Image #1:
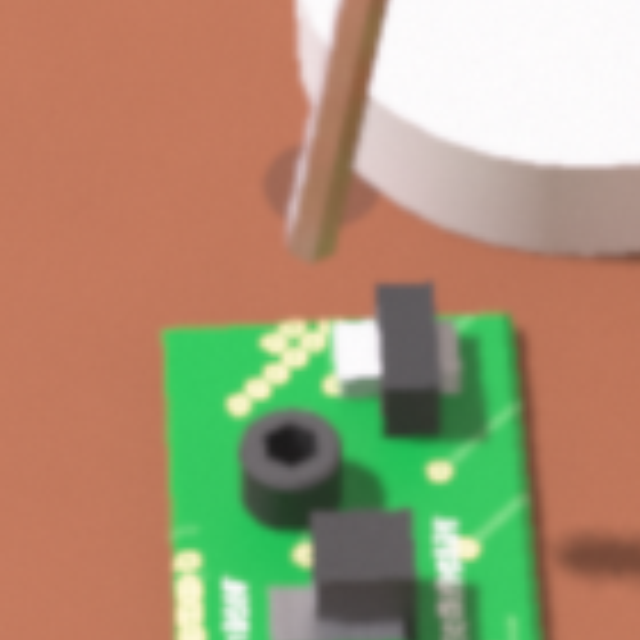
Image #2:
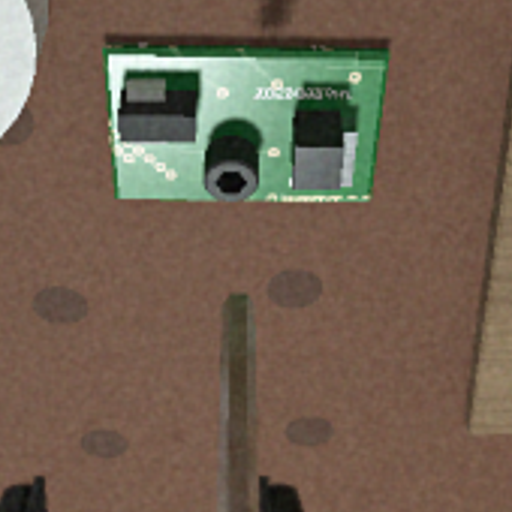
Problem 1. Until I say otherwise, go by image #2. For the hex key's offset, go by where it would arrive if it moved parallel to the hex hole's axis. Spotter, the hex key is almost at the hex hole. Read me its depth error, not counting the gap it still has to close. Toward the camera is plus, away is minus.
+1.7 mm

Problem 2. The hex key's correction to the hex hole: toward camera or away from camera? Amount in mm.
Away from camera, 1.7 mm.

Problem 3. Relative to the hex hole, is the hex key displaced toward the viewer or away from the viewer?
Toward the viewer

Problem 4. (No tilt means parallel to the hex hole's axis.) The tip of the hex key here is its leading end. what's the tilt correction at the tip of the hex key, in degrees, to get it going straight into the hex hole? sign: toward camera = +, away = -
+9°

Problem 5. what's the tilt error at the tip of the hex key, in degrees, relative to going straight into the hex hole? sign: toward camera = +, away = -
-9°

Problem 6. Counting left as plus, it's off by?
-1.1 mm
